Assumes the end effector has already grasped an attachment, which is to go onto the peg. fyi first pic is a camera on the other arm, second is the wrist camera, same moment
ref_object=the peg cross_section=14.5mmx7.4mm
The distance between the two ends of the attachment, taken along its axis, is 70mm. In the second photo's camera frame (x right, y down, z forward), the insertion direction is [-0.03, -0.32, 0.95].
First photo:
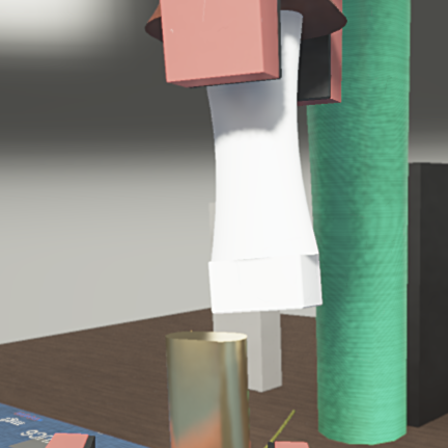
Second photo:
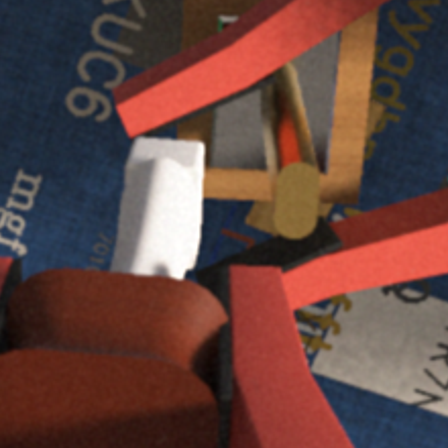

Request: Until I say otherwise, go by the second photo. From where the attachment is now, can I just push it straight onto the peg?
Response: Not yet. Swing the attachment's rear end 5 degrees right and 4 degrees toward the camera, pivoting on its leading end. Shift the attachment 22.2 mm right and 4.1 mm away from the camera. Then push it straight on.
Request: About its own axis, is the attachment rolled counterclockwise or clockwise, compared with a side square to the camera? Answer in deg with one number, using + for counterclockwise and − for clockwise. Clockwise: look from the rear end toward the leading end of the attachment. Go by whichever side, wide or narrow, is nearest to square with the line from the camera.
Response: 11
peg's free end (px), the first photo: (205,336)
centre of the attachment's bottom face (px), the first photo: (267,309)
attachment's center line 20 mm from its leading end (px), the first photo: (260,205)
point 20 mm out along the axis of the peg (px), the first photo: (200,215)
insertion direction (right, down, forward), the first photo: [0.03, 0.99, 0.16]
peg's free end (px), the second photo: (297,200)
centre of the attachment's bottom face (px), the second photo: (167,188)
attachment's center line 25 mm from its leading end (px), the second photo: (147,267)
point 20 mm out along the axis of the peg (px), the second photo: (306,253)
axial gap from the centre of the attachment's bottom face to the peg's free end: 1.4 mm
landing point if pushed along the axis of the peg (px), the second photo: (167,185)
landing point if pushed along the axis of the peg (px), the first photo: (267,316)
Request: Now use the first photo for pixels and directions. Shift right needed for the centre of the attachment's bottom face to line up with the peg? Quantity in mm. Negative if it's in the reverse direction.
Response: -11.3
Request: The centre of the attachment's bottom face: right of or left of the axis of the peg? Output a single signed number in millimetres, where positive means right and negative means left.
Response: 11.3
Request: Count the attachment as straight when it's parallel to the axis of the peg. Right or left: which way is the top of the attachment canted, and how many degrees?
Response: Left, 2 degrees
